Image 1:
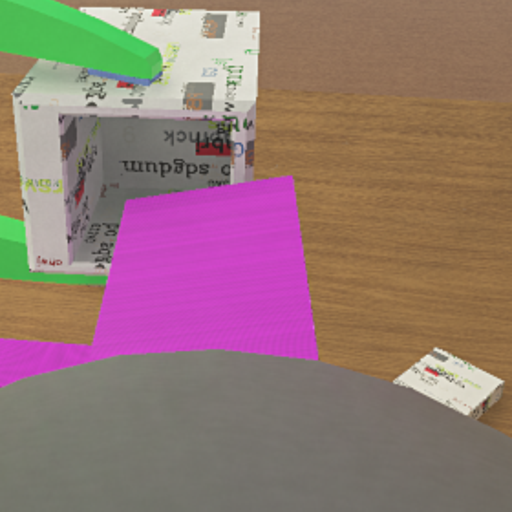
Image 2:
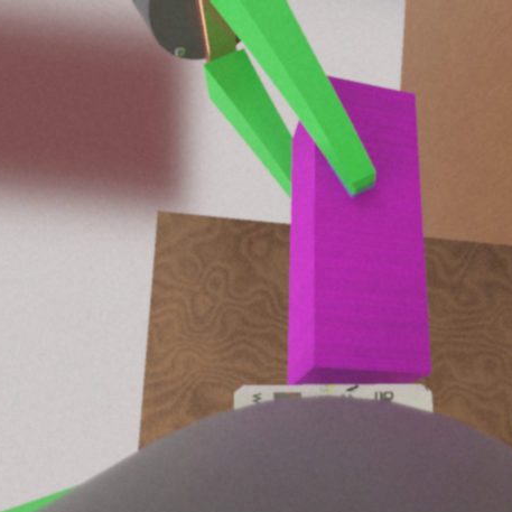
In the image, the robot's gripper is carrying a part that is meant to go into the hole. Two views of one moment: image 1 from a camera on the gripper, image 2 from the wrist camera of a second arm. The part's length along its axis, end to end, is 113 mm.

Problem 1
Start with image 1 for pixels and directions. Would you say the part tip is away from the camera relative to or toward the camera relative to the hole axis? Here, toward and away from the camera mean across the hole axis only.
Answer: Away
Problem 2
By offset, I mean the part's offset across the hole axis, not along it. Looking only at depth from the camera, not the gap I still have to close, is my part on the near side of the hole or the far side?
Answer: It's on the far side.
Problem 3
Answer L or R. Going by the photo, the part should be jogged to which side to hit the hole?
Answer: L
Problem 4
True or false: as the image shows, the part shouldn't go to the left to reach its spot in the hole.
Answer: False
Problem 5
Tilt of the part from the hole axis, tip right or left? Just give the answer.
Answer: Left
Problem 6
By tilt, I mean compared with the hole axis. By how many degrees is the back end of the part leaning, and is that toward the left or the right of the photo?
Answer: 2.4°, toward the right.
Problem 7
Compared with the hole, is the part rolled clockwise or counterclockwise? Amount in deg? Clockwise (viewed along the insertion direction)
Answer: Counterclockwise, 10.9°
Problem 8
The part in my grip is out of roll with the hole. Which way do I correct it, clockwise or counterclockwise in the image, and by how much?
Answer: Clockwise, by 10.9°.
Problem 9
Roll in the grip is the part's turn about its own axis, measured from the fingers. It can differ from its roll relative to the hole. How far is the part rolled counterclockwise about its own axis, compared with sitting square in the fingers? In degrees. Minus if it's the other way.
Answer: 10.9
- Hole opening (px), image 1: [148, 196]
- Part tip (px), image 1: [222, 259]
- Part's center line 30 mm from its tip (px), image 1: [221, 327]
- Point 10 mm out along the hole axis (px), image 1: [143, 214]
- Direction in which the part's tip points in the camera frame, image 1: [0.03, -0.50, 0.87]
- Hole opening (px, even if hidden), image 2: [324, 399]
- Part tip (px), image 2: [354, 382]
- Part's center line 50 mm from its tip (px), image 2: [352, 255]
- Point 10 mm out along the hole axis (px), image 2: [324, 368]
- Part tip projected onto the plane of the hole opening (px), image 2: [355, 405]
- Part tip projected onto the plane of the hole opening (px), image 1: [224, 243]
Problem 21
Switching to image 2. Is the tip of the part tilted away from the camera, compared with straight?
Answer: No
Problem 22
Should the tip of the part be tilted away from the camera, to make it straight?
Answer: Yes
